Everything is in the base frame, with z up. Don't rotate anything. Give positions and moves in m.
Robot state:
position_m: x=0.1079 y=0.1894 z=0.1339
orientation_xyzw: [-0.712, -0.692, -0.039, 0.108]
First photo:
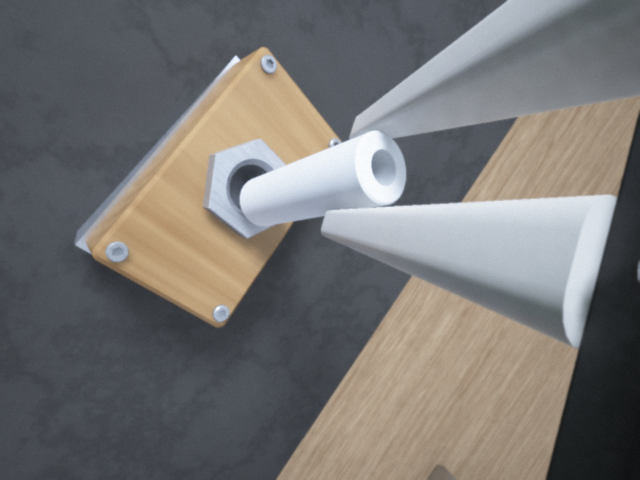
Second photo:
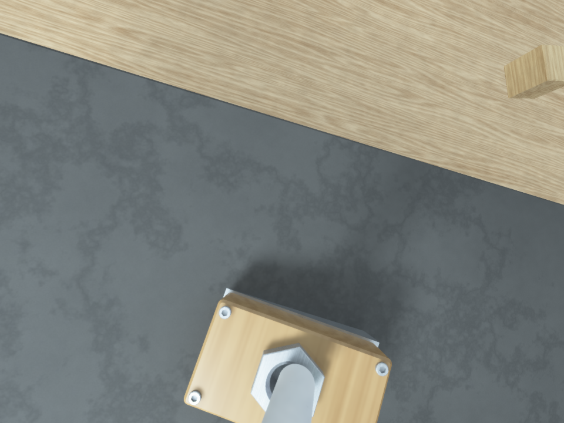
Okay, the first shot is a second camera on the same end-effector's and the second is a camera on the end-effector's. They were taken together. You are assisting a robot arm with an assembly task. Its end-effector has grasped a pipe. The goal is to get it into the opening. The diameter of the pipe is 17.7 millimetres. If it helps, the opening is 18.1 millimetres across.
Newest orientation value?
[-0.712, -0.692, -0.039, 0.108]
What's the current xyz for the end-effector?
x=0.1079 y=0.1894 z=0.1339
